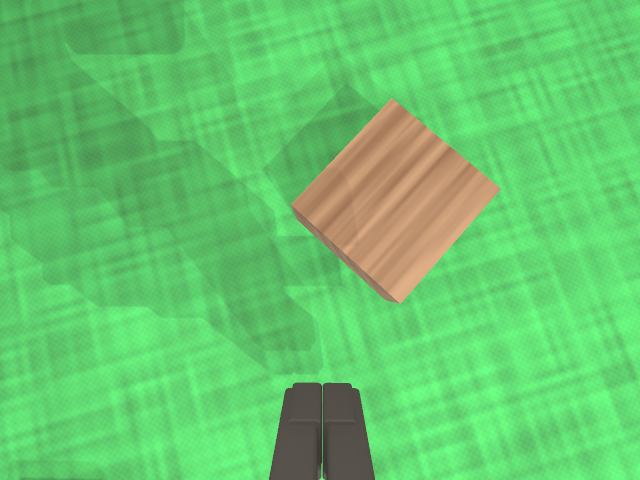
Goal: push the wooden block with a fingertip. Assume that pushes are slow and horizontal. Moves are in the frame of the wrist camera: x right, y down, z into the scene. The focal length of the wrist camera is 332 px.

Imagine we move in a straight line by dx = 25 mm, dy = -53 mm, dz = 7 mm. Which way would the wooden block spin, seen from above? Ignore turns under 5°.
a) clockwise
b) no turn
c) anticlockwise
c

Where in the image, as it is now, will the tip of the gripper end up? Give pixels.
[391, 252]

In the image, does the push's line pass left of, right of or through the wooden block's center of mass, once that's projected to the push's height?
Right of it

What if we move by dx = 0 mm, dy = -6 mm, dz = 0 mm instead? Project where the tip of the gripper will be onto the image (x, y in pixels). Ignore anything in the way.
[322, 390]

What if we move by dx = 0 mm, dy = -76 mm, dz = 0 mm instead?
[322, 188]
